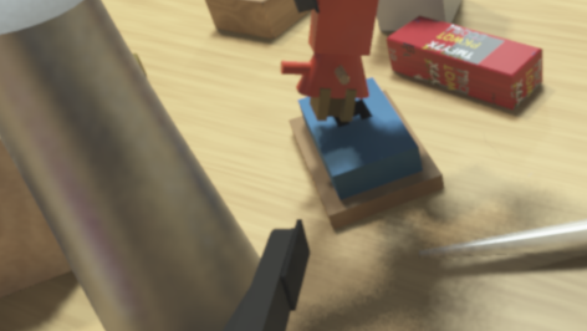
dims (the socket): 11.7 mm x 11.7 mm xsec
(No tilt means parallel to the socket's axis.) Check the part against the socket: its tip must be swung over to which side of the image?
Right
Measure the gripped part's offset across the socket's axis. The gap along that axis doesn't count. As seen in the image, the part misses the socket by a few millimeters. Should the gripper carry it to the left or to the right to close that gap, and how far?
To the right, 6.3 mm
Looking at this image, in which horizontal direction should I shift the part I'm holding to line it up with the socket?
To the right.
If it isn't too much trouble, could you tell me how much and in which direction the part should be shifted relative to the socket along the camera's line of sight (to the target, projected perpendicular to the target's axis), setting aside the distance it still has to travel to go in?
5.2 mm away from the camera
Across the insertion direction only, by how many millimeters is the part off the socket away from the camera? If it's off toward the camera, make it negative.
-5.2 mm
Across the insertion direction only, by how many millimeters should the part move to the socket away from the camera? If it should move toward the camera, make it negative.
+5.2 mm
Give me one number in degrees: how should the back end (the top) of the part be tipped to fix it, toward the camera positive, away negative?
+6°
